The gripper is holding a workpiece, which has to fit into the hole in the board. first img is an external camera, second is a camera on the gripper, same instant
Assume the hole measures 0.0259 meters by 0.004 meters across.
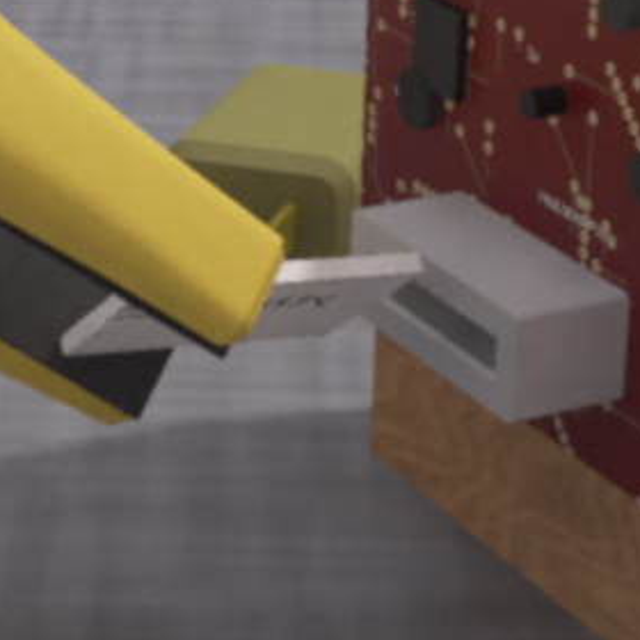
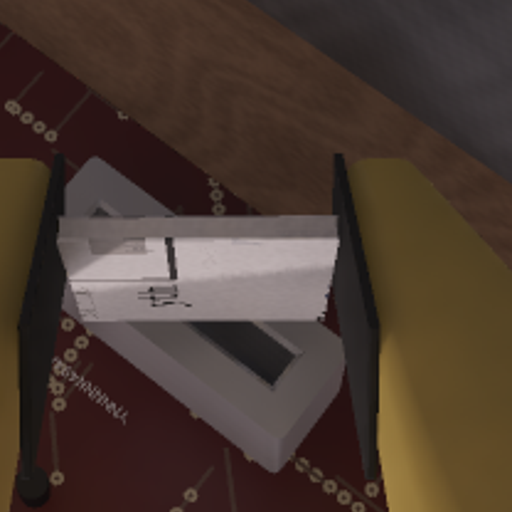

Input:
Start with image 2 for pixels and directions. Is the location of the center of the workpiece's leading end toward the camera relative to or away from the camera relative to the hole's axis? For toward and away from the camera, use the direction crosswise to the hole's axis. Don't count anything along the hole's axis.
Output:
toward
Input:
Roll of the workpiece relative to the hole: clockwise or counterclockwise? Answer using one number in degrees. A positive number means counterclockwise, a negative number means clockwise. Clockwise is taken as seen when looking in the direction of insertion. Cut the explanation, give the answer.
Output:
38
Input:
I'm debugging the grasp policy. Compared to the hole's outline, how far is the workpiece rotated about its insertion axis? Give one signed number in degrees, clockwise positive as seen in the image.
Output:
-38°
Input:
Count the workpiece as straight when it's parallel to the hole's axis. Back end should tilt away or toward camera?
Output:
away
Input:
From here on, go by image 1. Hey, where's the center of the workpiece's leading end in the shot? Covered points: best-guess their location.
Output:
[372, 295]
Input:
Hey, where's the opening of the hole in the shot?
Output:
[428, 312]
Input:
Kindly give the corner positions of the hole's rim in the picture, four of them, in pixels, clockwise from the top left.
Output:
[369, 254], [493, 340], [491, 375], [368, 287]
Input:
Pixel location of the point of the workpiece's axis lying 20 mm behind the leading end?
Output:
[205, 307]
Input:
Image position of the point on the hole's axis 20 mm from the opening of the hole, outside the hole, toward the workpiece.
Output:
[264, 345]
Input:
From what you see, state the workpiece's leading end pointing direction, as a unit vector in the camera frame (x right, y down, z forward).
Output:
[0.92, -0.07, 0.38]
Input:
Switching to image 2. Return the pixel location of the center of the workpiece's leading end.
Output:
[203, 310]
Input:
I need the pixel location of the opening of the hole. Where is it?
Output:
[183, 292]
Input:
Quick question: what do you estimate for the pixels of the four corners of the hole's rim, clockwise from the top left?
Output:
[99, 204], [296, 353], [272, 384], [74, 232]
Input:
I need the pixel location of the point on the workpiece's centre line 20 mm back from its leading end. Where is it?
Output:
[199, 262]
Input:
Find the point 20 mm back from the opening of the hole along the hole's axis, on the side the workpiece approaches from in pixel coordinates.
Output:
[182, 222]
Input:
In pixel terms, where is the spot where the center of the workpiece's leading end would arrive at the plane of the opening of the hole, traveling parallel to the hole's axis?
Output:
[203, 325]
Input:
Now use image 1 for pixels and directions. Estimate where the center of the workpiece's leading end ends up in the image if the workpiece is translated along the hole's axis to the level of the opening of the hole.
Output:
[411, 287]
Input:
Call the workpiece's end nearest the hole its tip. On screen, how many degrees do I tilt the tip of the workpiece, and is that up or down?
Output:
6°, up
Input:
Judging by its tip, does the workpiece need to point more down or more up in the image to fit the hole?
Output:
up
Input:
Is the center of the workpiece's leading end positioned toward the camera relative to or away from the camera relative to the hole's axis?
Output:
away
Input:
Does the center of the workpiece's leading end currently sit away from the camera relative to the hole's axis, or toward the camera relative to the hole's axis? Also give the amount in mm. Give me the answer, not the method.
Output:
3 mm away
